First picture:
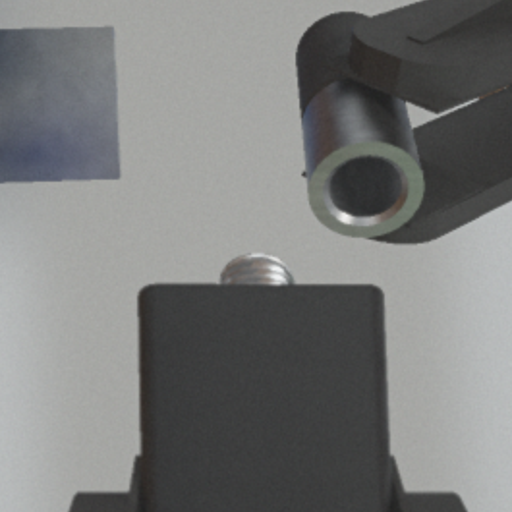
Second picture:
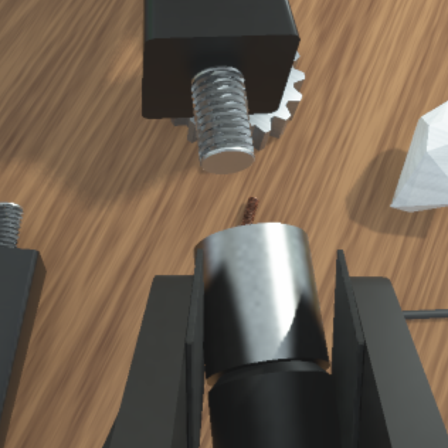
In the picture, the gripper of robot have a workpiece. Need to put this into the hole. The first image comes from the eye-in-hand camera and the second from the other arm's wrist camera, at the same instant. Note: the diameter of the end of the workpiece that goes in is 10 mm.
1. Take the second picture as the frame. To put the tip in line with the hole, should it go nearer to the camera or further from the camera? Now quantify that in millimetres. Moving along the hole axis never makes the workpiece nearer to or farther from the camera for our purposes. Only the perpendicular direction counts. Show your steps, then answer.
The second picture: tip at (227, 162), hole at (250, 245)
The first picture: tip at (256, 281), hole at (365, 191)
Let g be the gap along the axis, d the offset away from the second picture's camera, and s the offset to the right in the second picture
s ≈ -1.9 mm
In the second picture it looks 14.7 mm out along the axis: 0.94 g - 0.34 d = 14.7
In the first picture it looks -15.5 mm across the axis (right is positive): -0.93 d + 0.37 s = -15.5
Solving: g = 21.4 mm, d = 15.9 mm
=> 15.9 mm nearer
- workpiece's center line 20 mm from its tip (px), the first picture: (259, 391)
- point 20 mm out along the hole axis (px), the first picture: (380, 278)
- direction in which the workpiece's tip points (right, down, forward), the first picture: [0.00, -0.64, 0.77]
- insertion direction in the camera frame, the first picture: [0.00, -0.64, 0.77]
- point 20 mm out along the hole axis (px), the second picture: (234, 125)
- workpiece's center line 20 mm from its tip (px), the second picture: (215, 66)
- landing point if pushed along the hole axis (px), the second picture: (242, 281)
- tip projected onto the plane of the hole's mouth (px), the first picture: (254, 186)
